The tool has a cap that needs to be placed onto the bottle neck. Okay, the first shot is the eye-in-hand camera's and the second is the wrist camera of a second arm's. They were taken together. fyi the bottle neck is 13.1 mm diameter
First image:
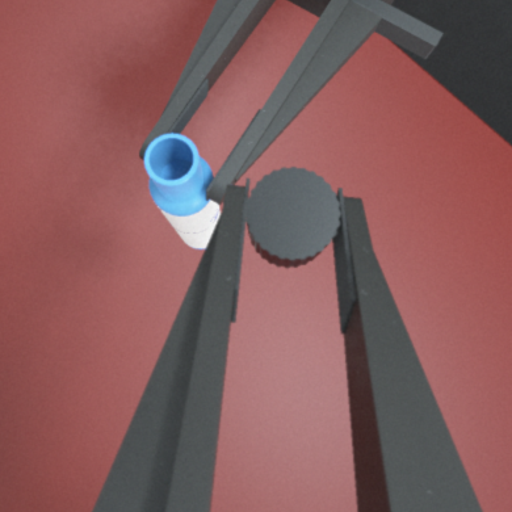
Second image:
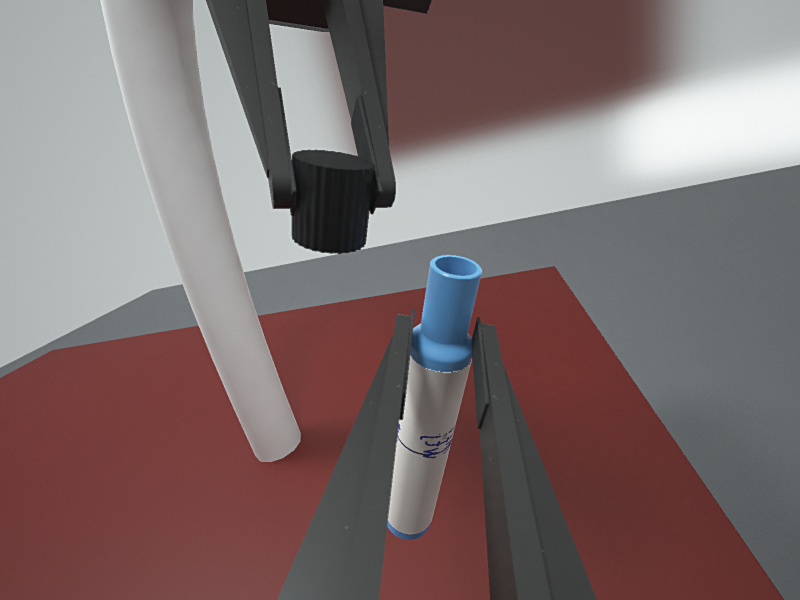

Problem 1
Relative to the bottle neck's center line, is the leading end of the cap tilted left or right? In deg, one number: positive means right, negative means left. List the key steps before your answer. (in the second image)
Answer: Leading end at (329, 238)
10 mm back along its center line: (331, 199)
If it were straight, that would be at (329, 199)
The difference has a component of 2.0 px right
At about 4.26 px/mm, that's 2.0 / 4.26 = 0.5 mm
Its tail end leans asin(0.5 / 10) = 3° that way, so its leading end points left
Final answer: -3
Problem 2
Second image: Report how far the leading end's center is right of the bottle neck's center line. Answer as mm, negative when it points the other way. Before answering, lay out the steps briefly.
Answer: Leading end at (329, 238), bottle neck at (456, 265)
Gap along the axis ≈ 2.6 mm
Pushed straight on, it lands at (329, 248)
Its miss has a component of 127.9 px left
Scale that way ≈ 3.96 px/mm
Offset = 127.9 / 3.96 = 32.3 mm
Final answer: -32.3
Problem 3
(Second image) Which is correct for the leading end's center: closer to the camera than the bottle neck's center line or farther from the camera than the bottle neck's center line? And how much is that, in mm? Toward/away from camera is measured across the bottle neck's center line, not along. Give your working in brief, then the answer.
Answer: The second image: leading end at (329, 238), bottle neck at (456, 265)
The first image: leading end at (288, 227), bottle neck at (171, 158)
Let g be the gap along the axis, d the offset away from the second image's camera, and s the offset to the right in the second image
s ≈ -32.3 mm
In the second image it looks 1.1 mm out along the axis: 0.91 g + 0.41 d + 0.07 s = 1.1
In the first image it looks 18.2 mm across the axis (right is positive): -0.78 d - 0.63 s = 18.2
Solving: g = 2.5 mm, d = 2.8 mm
Final answer: farther, 2.8 mm
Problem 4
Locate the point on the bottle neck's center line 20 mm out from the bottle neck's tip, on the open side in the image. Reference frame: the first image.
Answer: (159, 131)
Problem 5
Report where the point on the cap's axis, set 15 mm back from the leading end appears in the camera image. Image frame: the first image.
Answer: (291, 216)
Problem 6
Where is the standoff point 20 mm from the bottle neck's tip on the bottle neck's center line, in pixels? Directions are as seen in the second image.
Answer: (471, 186)
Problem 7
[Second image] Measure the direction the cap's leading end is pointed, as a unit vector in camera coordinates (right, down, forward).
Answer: [-0.16, 0.86, 0.49]
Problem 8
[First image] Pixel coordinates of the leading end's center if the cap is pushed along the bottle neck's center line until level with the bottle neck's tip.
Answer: (286, 229)
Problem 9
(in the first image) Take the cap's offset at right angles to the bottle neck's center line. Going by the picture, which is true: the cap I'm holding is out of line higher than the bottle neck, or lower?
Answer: lower
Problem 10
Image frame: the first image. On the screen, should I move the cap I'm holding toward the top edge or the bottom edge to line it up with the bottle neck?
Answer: top
